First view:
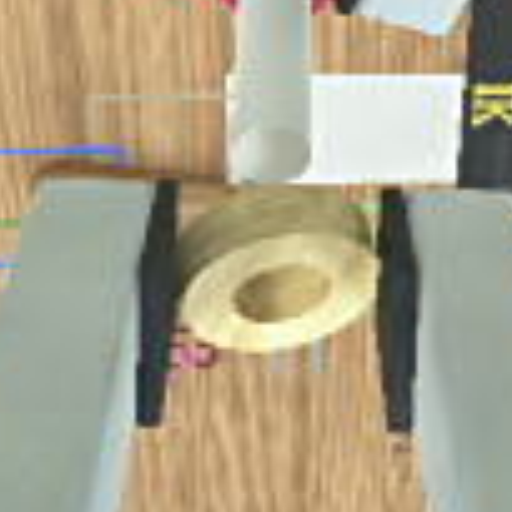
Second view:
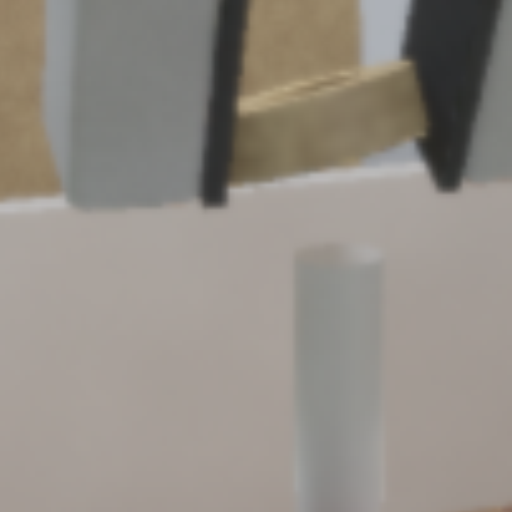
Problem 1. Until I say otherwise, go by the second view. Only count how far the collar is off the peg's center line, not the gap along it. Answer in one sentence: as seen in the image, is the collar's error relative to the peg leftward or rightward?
Its error is leftward.
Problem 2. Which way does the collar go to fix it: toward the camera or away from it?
Toward the camera, 3.4 mm.
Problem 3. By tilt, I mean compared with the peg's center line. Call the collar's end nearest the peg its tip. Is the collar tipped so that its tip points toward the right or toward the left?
Its tip points toward the right.
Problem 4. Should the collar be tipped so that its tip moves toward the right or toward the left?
Its tip should move toward the left.
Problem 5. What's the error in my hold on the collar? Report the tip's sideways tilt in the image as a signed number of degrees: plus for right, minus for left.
15°
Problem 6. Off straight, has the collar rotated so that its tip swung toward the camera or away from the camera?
Toward the camera
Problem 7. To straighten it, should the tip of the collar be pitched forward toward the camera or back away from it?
The tip should be pitched back away from the camera.
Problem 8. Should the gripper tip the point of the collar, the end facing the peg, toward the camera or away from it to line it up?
Away from it
